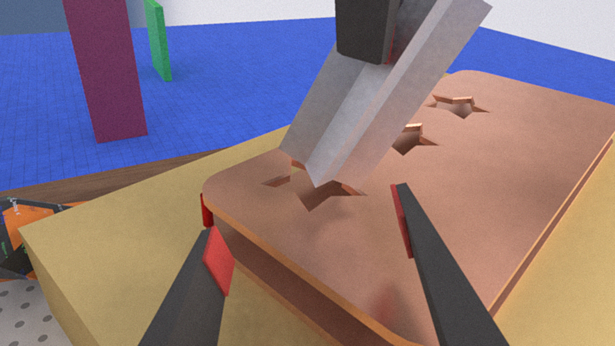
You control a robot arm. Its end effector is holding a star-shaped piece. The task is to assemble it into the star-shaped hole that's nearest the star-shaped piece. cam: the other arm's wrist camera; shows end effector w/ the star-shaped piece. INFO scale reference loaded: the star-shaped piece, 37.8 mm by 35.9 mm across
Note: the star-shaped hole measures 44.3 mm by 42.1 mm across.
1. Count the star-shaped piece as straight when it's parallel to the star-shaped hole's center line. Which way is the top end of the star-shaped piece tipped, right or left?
It's tipped right.
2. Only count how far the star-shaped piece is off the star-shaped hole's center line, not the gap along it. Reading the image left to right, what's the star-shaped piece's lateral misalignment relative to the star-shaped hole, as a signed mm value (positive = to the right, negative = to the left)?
+1.9 mm
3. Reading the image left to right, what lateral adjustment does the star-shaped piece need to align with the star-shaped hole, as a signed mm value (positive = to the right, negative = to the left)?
-1.9 mm
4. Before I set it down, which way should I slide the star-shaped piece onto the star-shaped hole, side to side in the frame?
Left
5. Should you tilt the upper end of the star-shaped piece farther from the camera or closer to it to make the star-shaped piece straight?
farther
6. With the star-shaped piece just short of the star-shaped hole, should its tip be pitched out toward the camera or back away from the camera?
Out toward the camera
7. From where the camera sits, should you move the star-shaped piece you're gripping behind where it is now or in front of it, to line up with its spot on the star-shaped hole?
Behind
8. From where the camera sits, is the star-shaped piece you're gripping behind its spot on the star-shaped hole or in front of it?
In front
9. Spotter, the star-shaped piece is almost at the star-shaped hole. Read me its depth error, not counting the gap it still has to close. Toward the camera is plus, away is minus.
+7.6 mm
